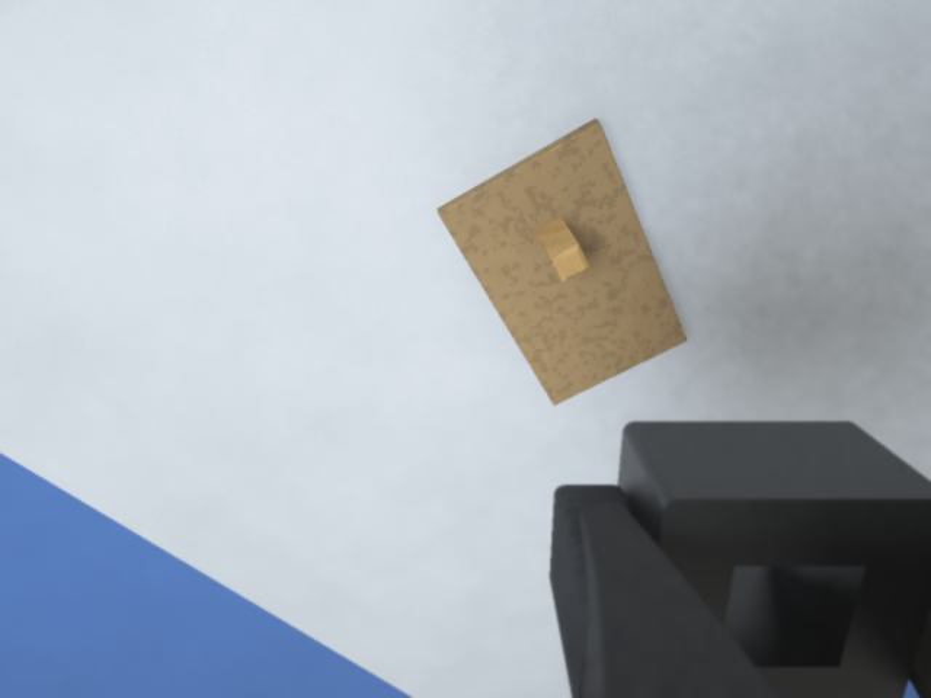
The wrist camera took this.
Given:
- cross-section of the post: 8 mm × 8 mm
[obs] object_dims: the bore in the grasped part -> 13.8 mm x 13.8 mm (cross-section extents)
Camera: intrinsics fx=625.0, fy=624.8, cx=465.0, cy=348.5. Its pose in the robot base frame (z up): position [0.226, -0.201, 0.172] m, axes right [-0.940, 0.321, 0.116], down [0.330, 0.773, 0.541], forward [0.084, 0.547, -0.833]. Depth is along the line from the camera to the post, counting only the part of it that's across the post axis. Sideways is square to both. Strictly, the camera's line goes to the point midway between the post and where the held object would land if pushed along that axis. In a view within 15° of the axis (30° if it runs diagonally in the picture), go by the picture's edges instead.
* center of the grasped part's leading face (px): (724, 520)
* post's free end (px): (571, 265)
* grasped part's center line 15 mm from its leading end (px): (775, 598)
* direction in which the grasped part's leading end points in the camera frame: [0.00, -0.33, 0.94]
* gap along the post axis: 91 mm
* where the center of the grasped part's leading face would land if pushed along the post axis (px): (562, 249)
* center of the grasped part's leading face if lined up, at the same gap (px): (736, 540)

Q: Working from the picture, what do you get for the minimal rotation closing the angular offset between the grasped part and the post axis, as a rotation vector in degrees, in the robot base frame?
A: [-15, -2, 0]

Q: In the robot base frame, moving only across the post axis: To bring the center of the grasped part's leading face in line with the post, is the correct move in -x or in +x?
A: -x

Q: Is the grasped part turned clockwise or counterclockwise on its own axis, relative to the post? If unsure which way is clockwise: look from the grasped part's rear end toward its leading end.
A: clockwise

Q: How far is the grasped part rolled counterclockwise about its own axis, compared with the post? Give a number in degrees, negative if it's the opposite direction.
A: -29

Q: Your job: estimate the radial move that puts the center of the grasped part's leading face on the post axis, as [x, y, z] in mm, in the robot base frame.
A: [-1.3, 5.3, 0.0]

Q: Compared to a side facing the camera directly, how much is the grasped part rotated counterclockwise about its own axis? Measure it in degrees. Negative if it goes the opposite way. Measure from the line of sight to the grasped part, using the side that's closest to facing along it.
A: -35

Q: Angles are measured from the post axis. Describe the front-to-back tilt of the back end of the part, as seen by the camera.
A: Leaning toward the camera

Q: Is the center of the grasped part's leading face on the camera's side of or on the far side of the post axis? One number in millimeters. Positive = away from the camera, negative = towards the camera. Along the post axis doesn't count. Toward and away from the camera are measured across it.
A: -5
